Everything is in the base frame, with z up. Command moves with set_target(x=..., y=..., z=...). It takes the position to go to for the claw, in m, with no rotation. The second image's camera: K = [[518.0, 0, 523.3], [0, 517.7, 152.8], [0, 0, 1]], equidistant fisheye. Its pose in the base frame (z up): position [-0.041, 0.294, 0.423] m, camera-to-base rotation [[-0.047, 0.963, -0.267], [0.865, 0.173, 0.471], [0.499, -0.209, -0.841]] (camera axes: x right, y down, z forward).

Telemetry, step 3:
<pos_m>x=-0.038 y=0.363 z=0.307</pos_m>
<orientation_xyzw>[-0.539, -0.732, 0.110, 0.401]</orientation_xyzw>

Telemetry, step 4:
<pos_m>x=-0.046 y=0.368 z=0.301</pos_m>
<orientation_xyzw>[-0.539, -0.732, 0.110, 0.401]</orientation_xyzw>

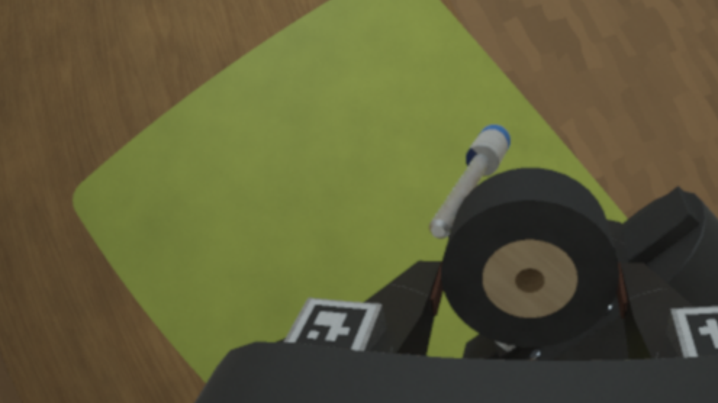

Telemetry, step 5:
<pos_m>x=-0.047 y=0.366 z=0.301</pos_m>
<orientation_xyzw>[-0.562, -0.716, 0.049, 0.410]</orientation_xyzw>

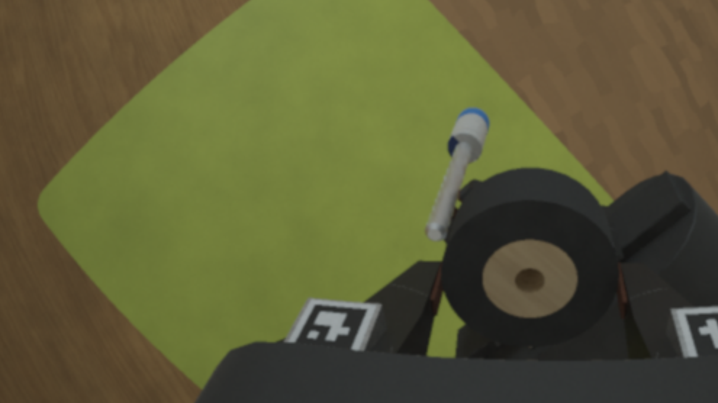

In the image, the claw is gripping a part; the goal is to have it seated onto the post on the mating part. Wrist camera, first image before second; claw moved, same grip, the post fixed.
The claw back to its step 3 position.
set_target(x=-0.038, y=0.363, z=0.307)
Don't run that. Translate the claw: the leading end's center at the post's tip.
set_target(x=-0.047, y=0.343, z=0.282)
